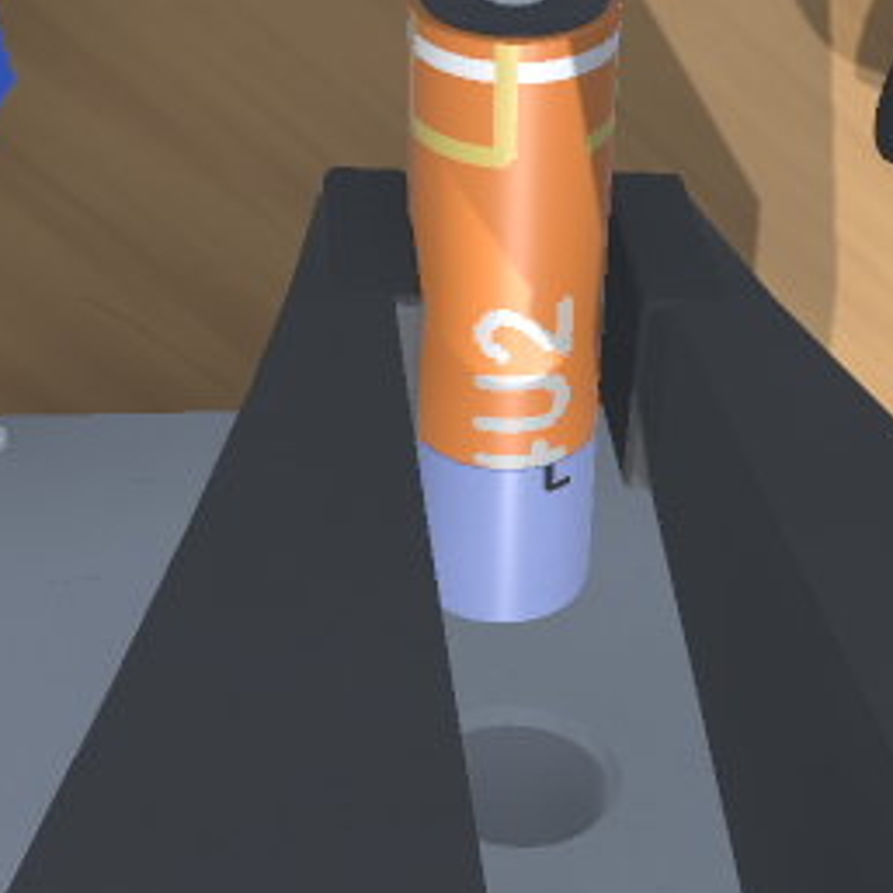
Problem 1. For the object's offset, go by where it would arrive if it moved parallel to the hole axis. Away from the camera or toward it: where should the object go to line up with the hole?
Toward it

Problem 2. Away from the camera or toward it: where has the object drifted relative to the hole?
Away from it

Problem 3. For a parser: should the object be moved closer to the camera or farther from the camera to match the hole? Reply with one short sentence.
It should be moved closer to the camera.

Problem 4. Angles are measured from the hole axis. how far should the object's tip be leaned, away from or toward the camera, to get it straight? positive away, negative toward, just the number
-6°

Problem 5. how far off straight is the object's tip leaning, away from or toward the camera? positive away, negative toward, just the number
+6°

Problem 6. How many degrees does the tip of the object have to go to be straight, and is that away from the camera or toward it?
6°, toward the camera

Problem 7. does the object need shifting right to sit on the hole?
yes
